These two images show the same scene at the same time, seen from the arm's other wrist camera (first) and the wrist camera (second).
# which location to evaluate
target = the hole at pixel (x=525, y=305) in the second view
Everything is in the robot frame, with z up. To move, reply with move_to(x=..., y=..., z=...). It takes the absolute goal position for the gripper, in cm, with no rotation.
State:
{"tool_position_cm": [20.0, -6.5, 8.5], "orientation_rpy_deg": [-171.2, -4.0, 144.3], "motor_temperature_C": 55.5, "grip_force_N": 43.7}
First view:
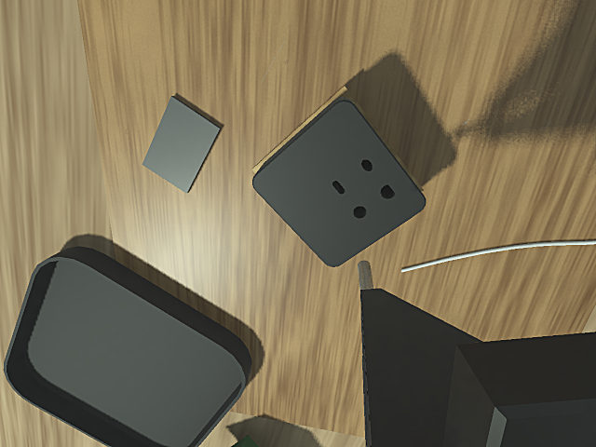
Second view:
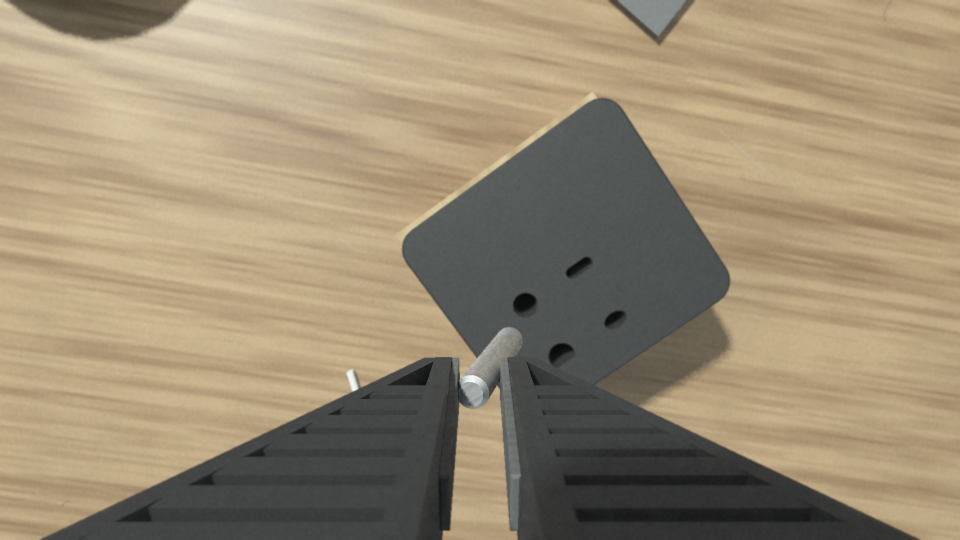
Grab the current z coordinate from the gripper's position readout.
8.5 cm
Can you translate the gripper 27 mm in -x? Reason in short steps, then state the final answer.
Now at [20.0, -6.5, 8.5]
Move by [-2.7, 0.0, 0.0]
x: 20.0 - 2.7 = 17.3
y: -6.5 + 0.0 = -6.5
z: 8.5 + 0.0 = 8.5
Final answer: move_to(x=17.3, y=-6.5, z=8.5)
